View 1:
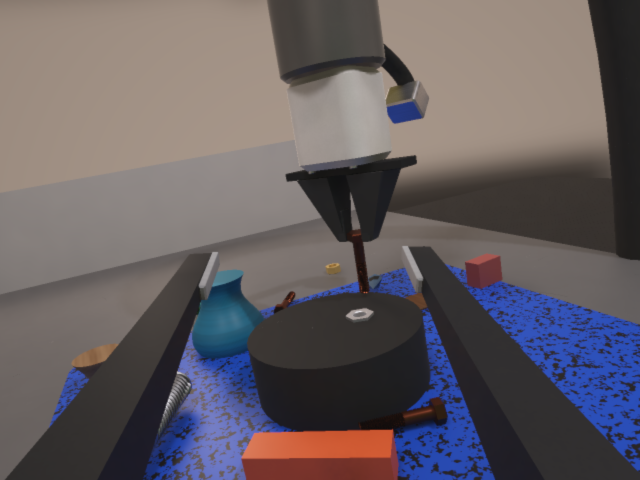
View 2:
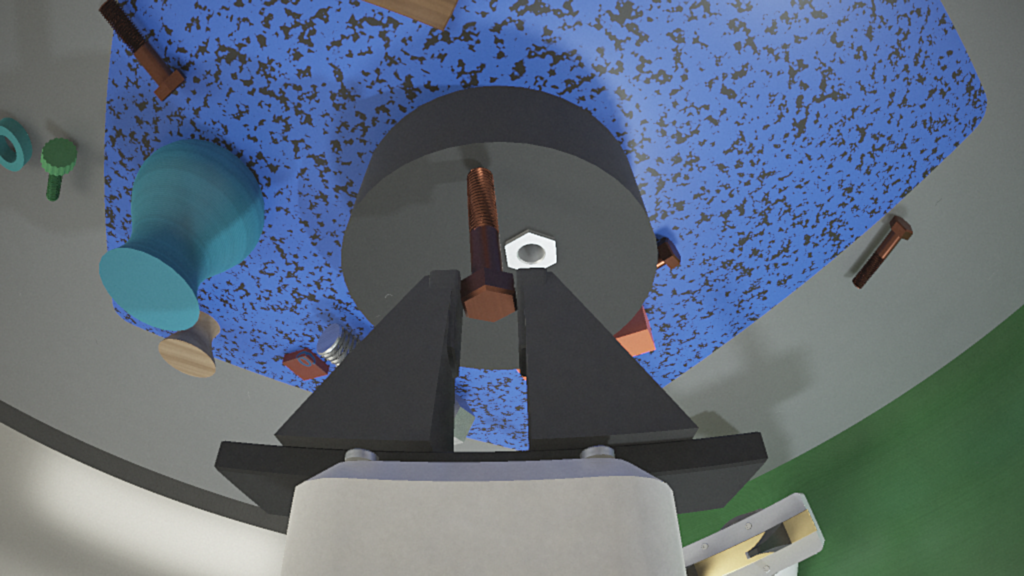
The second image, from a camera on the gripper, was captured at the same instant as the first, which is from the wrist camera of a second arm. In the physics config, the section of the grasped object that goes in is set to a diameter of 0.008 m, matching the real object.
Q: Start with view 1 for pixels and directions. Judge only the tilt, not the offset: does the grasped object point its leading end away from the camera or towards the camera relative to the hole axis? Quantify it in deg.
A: away, 6 degrees

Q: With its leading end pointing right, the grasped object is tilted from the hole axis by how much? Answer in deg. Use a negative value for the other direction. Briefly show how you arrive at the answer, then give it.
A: Leading end at (364, 291)
30 mm back along its center line: (359, 254)
If it were straight, that would be at (358, 253)
The difference has a component of 0.8 px right
At about 1.37 px/mm, that's 0.8 / 1.37 = 0.6 mm
Its back end leans asin(0.6 / 30) = 1° that way, so its leading end points left
=> -1

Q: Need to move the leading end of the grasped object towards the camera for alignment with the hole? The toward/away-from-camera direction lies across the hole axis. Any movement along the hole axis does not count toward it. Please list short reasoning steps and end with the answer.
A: View 1: leading end at (364, 291), hole at (359, 313)
View 2: leading end at (479, 177), hole at (531, 254)
Let g be the gap along the axis, d the offset away from view 1's camera, and s the offset to the right in view 1
s ≈ 6.2 mm
In view 1 it looks 15.9 mm out along the axis: 0.93 g + 0.38 d = 15.9
In view 2 it looks -23.7 mm out along the axis: 0.69 g - 0.62 d - 0.37 s = -23.7
Solving: g = 2.1 mm, d = 36.8 mm
=> yes

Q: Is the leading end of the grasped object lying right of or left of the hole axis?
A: right
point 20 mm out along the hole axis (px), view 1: (354, 286)
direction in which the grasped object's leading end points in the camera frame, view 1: [0.16, 0.94, 0.31]
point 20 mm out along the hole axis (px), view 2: (534, 297)
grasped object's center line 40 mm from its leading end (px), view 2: (488, 281)
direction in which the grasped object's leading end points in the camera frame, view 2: [-0.09, -0.78, 0.62]
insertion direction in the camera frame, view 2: [-0.02, -0.73, 0.68]
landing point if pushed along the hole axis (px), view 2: (480, 172)
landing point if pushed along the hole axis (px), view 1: (365, 294)

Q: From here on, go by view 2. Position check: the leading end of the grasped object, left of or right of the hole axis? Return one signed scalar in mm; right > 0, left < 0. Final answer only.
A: -15.8
